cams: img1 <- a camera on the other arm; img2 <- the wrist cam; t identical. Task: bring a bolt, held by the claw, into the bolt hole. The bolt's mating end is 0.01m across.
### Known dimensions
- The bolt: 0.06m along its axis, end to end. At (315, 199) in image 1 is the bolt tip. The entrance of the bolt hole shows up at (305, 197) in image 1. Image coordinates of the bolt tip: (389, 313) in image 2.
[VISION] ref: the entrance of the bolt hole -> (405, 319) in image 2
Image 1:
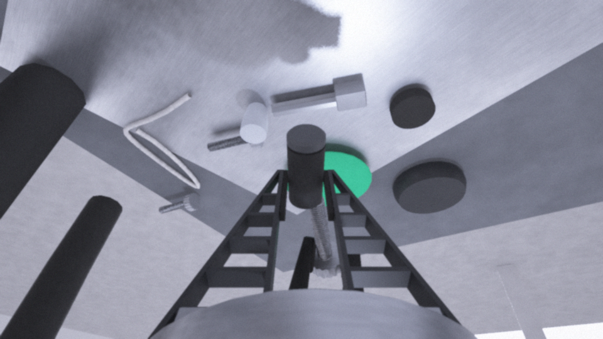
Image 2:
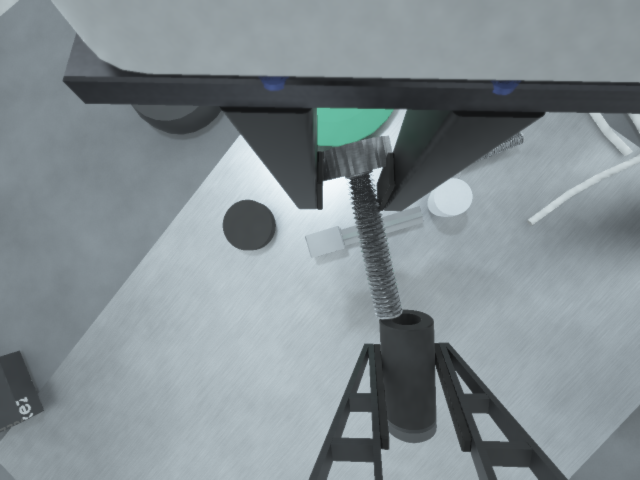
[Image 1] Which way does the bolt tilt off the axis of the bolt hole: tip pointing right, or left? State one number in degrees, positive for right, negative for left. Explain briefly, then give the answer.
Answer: Tip at (315, 199)
50 mm back along its center line: (325, 254)
If it were straight, that would be at (313, 252)
The difference has a component of 11.7 px right
At about 1.5 px/mm, that's 11.7 / 1.5 = 7.8 mm
Its rear end leans asin(7.8 / 50) = 9° that way, so its tip points left
Answer: -9
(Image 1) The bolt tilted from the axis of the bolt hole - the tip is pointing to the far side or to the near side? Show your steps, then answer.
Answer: Tip at (315, 199)
50 mm back along its center line: (325, 254)
If it were straight, that would be at (313, 252)
The difference has a component of 1.9 px to the near side
At about 1.27 px/mm, that's 1.9 / 1.27 = 1.5 mm
Its rear end leans asin(1.5 / 50) = 2° that way, so its tip points to the far side
Answer: far side
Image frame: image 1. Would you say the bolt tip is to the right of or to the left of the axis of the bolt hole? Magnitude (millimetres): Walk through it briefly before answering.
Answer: Tip at (315, 199), bolt hole at (305, 197)
Gap along the axis ≈ 2.1 mm
Pushed straight in, it lands at (315, 197)
Its miss has a component of 10.3 px right
Scale that way ≈ 1.79 px/mm
Offset = 10.3 / 1.79 = 5.8 mm
Answer: 5.8 mm right
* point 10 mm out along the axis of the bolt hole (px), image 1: (305, 209)
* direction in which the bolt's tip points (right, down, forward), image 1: [-0.15, -0.78, -0.60]
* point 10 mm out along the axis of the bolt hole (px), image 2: (404, 292)
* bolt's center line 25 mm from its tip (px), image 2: (374, 246)
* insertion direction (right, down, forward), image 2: [0.08, 0.98, 0.16]
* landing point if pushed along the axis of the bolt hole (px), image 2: (389, 319)
